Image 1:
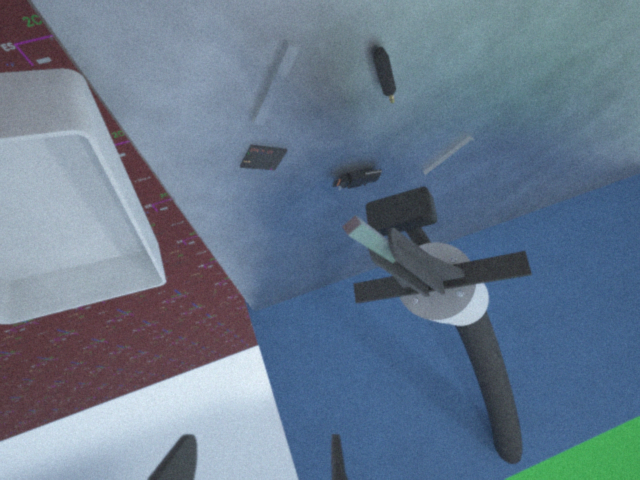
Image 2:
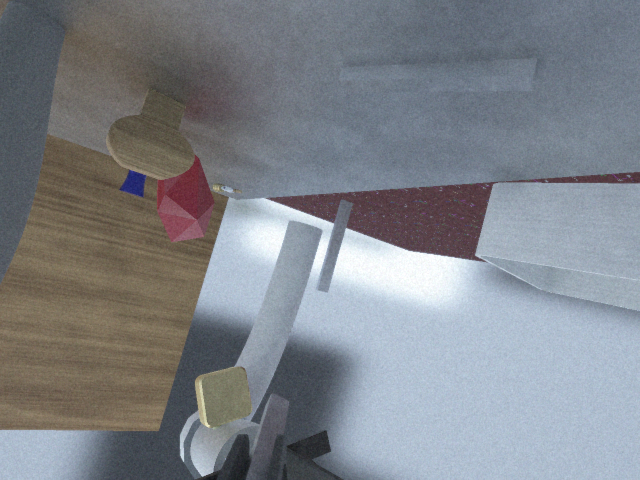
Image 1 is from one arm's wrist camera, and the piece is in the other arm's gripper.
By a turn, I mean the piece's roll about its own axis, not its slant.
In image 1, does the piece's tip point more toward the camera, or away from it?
toward
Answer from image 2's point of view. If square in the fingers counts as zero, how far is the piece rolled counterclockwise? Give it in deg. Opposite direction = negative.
-28
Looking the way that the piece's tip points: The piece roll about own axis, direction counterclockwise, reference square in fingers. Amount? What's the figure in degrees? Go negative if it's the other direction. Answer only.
-28
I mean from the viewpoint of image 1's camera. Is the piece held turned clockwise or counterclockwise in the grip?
counterclockwise
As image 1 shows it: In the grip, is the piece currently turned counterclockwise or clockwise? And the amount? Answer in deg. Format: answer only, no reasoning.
counterclockwise, 28°
